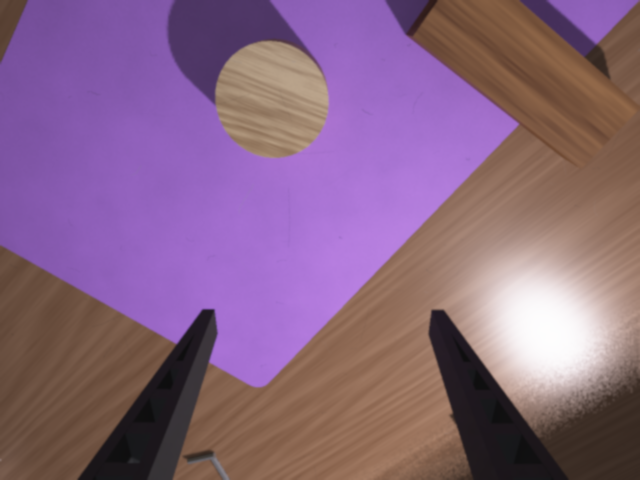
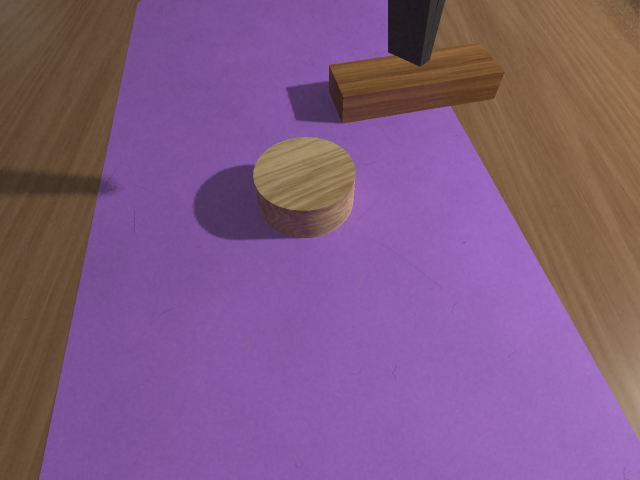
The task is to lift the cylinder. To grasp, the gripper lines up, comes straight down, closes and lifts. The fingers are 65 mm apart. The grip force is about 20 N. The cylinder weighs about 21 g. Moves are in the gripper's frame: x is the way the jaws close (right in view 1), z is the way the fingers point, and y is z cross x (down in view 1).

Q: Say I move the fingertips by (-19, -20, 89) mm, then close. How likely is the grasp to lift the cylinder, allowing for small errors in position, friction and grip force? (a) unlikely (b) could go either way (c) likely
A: a

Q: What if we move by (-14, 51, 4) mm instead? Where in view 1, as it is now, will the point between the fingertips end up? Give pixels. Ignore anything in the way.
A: (284, 430)

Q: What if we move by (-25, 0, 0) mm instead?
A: (240, 321)
